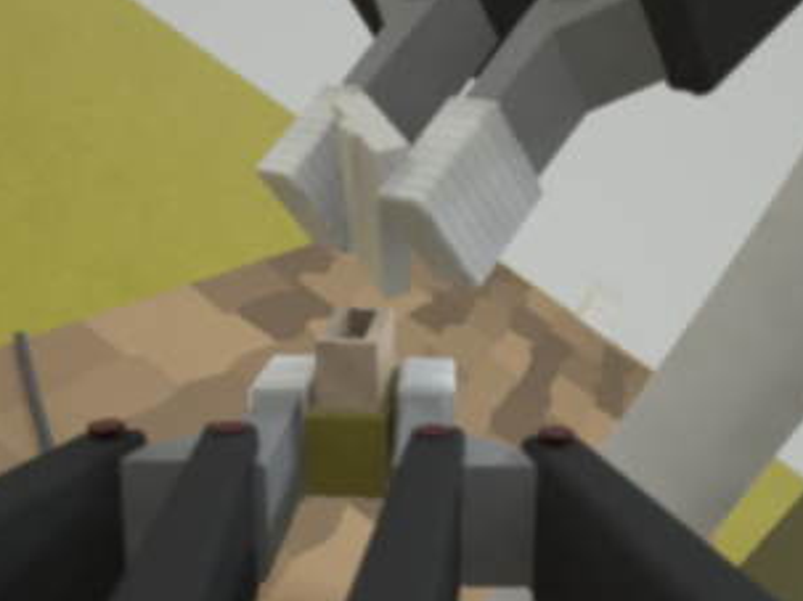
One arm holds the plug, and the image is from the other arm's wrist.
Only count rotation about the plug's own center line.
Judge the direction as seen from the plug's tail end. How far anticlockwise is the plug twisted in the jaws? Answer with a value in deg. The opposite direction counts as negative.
-25.2
